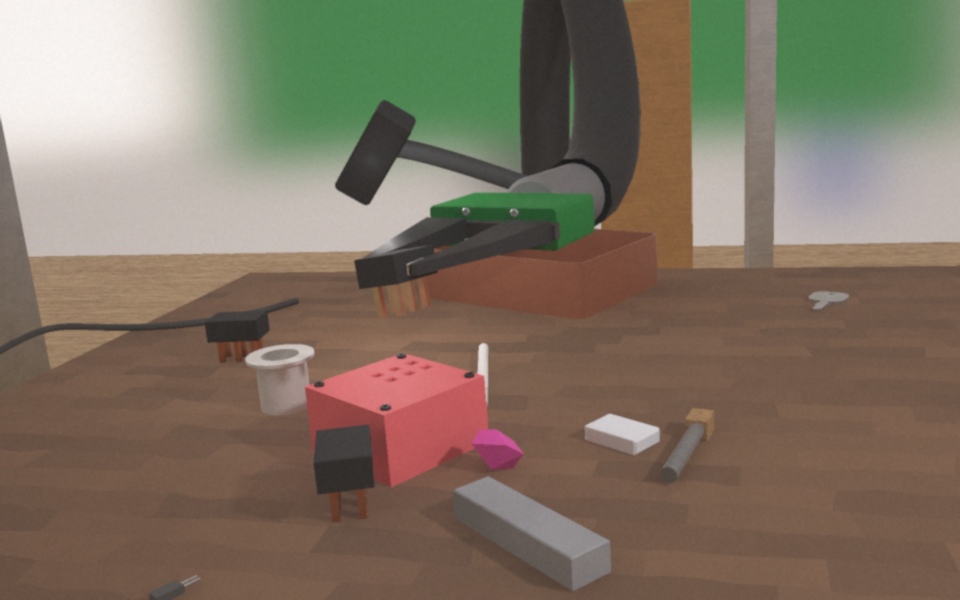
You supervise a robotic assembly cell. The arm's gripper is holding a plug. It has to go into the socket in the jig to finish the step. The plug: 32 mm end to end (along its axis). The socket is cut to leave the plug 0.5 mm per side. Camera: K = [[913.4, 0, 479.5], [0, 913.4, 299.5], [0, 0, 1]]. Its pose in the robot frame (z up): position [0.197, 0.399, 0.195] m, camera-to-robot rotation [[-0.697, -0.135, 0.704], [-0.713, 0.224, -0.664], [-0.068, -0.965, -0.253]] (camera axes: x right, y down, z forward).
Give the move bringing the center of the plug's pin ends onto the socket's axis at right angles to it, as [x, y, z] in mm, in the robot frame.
[2.1, 4.5, 0.0]
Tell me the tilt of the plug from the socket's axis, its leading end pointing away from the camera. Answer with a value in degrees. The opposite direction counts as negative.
-9.1
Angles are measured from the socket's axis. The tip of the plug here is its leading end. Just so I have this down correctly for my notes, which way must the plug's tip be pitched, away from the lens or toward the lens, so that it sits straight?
Away
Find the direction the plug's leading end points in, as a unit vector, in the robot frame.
[-0.18, 0.03, -0.98]
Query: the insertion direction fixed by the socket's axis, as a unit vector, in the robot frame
[0.00, 0.00, -1.00]
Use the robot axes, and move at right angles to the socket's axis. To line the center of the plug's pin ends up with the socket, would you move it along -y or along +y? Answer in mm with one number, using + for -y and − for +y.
-4
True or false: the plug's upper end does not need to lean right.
false
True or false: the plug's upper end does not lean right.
true
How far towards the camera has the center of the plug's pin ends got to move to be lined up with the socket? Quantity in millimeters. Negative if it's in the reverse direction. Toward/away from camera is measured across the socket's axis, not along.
1
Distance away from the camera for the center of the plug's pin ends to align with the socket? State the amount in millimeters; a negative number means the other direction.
-1
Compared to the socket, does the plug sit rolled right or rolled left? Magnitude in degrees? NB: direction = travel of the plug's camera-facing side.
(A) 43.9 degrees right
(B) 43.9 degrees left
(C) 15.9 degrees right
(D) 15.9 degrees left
C
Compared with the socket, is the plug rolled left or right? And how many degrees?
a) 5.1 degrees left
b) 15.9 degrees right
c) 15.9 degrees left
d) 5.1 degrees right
b
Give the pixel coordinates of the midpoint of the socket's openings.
(401, 371)
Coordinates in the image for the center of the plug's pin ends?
(405, 311)
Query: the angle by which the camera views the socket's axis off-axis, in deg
71.3 degrees
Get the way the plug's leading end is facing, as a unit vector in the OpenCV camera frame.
[0.17, 0.98, 0.11]
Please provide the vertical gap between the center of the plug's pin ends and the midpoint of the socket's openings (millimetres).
32 mm
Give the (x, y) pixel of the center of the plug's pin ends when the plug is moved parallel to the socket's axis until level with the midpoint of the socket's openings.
(410, 369)
